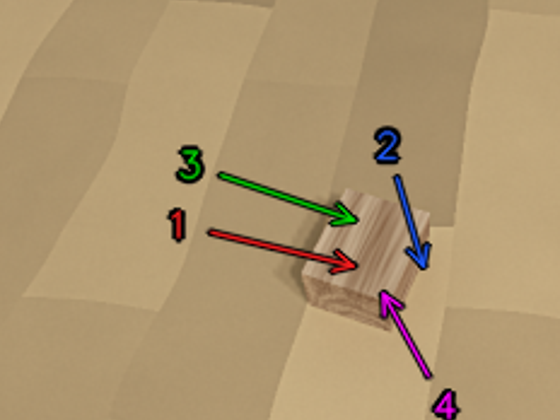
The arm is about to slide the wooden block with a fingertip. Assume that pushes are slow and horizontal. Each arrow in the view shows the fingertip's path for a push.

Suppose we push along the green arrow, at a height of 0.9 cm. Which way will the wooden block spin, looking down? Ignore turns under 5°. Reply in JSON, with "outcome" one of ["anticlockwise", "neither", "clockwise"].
{"outcome": "clockwise"}
